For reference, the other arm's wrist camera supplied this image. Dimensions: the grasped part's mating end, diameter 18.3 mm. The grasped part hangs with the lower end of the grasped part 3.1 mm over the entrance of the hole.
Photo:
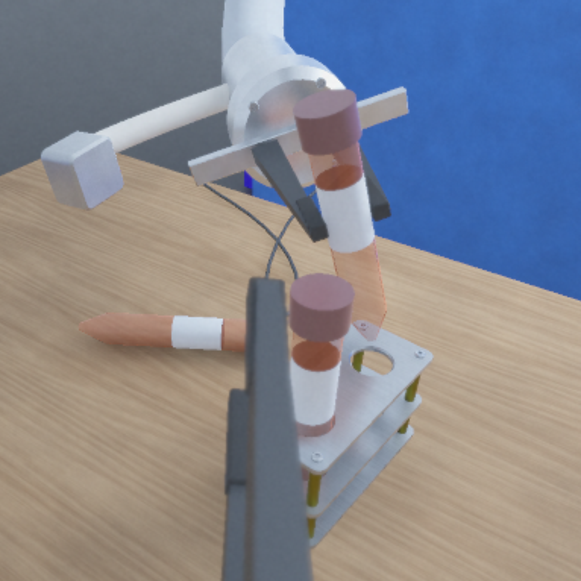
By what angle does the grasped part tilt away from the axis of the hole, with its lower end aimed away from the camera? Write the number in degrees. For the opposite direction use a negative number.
7
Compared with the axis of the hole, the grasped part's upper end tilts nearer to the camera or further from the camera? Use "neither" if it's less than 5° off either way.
nearer
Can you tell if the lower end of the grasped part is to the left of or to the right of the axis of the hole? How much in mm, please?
left, 1.7 mm
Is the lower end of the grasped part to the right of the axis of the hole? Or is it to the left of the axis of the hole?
left
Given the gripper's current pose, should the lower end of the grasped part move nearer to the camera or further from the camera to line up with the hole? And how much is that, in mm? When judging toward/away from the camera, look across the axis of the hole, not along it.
nearer, 12.2 mm
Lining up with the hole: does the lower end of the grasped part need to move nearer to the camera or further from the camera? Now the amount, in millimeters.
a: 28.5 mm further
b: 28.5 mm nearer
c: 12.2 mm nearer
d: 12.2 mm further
c
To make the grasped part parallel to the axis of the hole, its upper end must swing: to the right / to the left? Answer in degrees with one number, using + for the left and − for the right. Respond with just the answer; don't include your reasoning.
-15
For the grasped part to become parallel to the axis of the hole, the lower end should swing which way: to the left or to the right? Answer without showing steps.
left
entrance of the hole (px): [371, 360]
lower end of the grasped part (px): [371, 338]
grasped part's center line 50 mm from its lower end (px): [353, 251]
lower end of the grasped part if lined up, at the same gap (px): [372, 355]
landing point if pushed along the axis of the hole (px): [370, 343]
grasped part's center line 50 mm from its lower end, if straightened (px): [387, 244]
